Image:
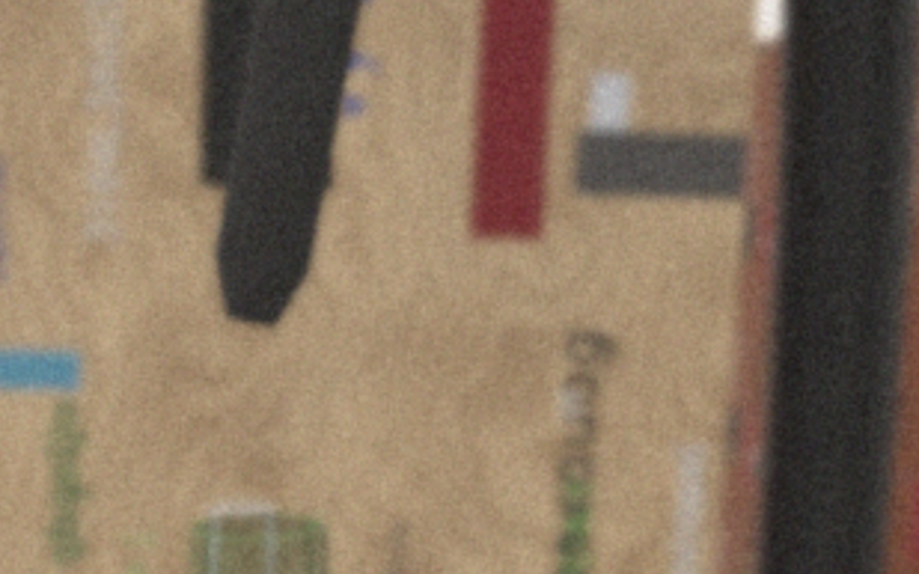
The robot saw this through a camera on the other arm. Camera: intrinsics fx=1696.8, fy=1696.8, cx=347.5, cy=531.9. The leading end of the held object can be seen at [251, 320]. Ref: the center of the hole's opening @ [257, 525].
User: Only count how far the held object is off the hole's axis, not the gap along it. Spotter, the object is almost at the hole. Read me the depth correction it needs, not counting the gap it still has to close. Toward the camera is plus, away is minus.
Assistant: +7.6 mm
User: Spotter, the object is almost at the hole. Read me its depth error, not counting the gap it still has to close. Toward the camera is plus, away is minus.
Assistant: -7.6 mm
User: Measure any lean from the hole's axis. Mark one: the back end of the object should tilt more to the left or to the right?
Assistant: left
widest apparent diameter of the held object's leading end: 52 px
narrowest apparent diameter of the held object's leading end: 7 px
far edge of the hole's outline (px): [257, 515]
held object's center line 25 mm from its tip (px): [307, 18]
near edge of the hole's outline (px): [257, 535]
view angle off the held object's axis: 83°
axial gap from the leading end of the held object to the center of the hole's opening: 16.2 mm
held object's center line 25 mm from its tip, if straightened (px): [242, 13]
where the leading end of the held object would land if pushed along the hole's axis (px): [256, 508]
